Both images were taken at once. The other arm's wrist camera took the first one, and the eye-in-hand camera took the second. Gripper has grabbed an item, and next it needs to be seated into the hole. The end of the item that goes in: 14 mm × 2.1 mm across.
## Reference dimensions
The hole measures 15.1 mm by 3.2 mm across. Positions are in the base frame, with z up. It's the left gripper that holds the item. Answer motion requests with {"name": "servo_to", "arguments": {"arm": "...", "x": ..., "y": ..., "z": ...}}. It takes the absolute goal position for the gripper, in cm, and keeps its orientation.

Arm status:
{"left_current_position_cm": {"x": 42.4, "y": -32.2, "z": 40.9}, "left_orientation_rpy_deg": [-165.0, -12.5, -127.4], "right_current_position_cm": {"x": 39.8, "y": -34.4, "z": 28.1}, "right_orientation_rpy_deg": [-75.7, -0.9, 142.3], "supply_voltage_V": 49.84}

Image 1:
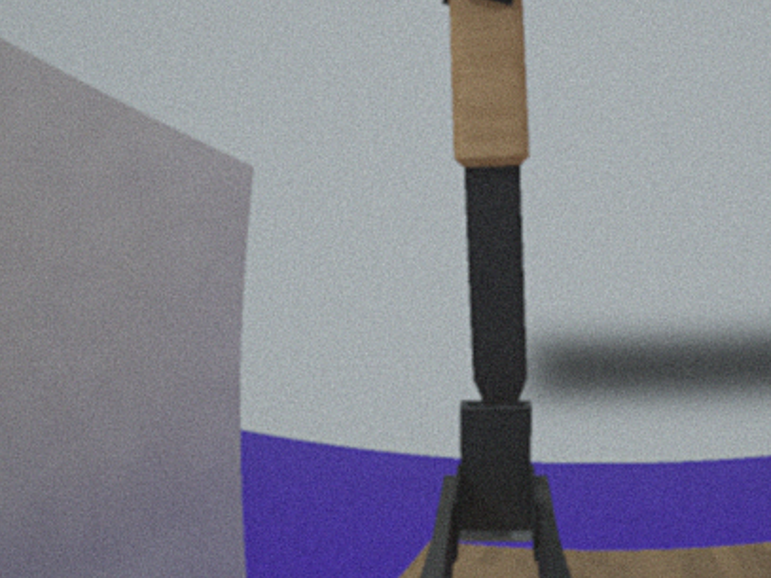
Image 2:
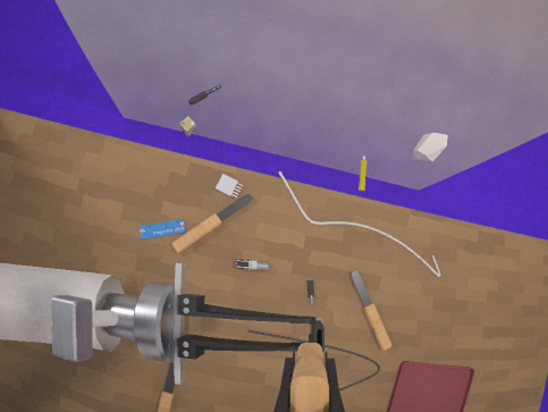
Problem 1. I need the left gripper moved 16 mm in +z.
{"name": "servo_to", "arguments": {"arm": "left", "x": 42.4, "y": -32.2, "z": 42.5}}
